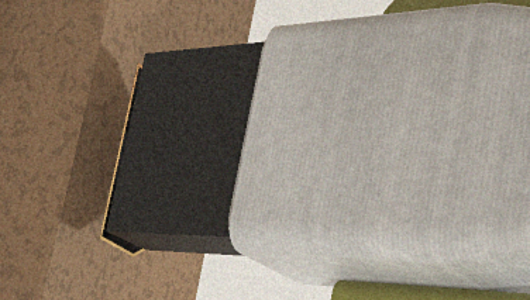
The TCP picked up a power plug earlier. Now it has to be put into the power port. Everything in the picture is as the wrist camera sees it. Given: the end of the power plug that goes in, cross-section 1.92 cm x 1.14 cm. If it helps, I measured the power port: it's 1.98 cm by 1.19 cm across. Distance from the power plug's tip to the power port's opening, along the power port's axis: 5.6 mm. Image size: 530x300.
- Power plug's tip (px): (156, 159)
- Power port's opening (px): (145, 167)
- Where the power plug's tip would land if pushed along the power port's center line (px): (110, 157)
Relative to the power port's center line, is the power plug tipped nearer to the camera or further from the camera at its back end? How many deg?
7.6° nearer
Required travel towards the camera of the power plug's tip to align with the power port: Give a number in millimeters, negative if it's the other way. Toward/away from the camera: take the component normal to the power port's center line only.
-8
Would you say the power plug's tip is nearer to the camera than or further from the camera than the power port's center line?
Nearer
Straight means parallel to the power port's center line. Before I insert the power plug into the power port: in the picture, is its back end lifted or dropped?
Lifted
